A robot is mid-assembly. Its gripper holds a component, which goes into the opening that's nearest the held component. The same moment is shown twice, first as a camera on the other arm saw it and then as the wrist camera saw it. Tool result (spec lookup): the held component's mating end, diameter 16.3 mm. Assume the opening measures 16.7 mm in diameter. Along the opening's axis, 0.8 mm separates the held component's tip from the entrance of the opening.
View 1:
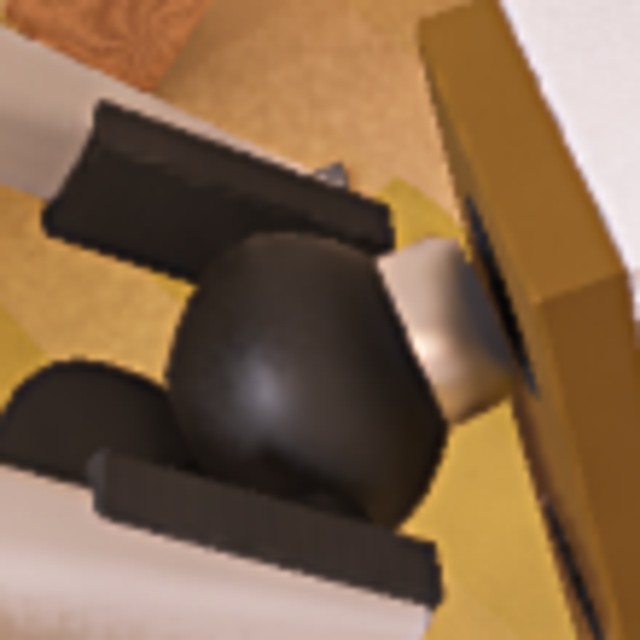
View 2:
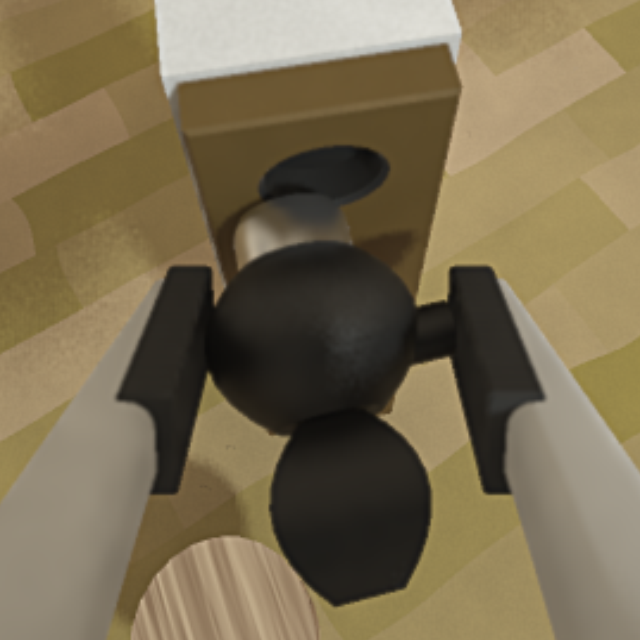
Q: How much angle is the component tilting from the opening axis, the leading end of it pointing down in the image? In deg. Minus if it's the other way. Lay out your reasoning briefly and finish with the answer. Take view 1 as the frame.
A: Leading end at [488, 310]
30 mm back along its center line: [183, 453]
If it were straight, that would be at [172, 426]
The difference has a component of 29.6 px down in the image
At about 11.55 px/mm, that's 29.6 / 11.55 = 2.6 mm
Its back end leans asin(2.6 / 30) = 5° that way, so its leading end points up in the image
=> -5
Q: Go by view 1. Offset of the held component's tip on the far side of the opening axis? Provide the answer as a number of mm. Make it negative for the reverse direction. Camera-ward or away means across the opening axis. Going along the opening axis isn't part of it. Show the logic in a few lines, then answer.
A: View 1: leading end at [488, 310], opening at [501, 297]
View 2: leading end at [286, 214], opening at [324, 180]
Let g be the gap along the axis, d the offset away from view 1's camera, and s the offset downward in view 1
s ≈ 0.6 mm
In view 1 it looks 1.5 mm out along the axis: 1.0 g + 0.08 d = 1.5
In view 2 it looks -6.3 mm across the axis (right is positive): -0.73 d + 0.68 s = -6.3
Solving: g = 0.8 mm, d = 9.2 mm
=> 9.2
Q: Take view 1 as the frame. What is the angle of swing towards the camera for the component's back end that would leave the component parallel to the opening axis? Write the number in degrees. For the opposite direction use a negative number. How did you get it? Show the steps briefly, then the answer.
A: If it were straight, the component would be seen about 86° from end-on
It's seen about 87° from end-on
Its back end leans 87 - 86 = 1° away from the camera, so its leading end points towards the camera
=> 1
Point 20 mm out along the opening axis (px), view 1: [280, 378]
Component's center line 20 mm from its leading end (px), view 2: [316, 353]
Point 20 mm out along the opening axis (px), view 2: [352, 320]
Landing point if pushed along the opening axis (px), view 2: [286, 209]
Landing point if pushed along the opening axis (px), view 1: [496, 307]
